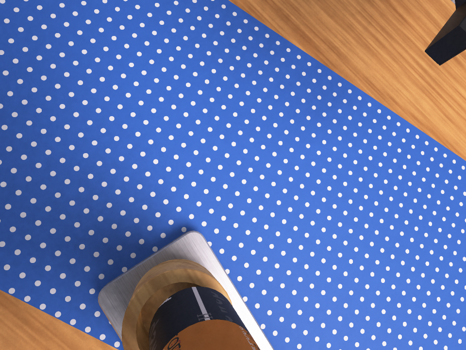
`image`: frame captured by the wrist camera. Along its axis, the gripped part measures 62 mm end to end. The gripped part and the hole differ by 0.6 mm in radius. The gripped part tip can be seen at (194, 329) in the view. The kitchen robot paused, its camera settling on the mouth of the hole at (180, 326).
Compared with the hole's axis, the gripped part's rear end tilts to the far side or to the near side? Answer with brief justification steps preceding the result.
If it were straight, the gripped part would be seen about 19° from end-on
It's seen about 30° from end-on
Its rear end leans 30 - 19 = 11° to the far side, so its tip points to the near side
Final answer: far side

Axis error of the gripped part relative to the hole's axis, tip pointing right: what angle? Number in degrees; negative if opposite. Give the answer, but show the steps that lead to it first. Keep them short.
Tip at (194, 329)
10 mm back along its center line: (198, 344)
If it were straight, that would be at (196, 339)
The difference has a component of 1.0 px right
At about 2.99 px/mm, that's 1.0 / 2.99 = 0.3 mm
Its rear end leans asin(0.3 / 10) = 2° that way, so its tip points left
Final answer: -2

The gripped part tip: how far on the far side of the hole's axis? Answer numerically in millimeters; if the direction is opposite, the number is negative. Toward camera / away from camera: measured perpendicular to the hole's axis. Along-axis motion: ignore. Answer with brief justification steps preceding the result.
Tip at (194, 329), hole at (180, 326)
Gap along the axis ≈ 9.1 mm
Pushed straight in, it lands at (192, 322)
Its miss has a component of 0.9 px to the near side
Scale that way ≈ 2.58 px/mm
Offset = 0.9 / 2.58 = 0.3 mm
Final answer: -0.3
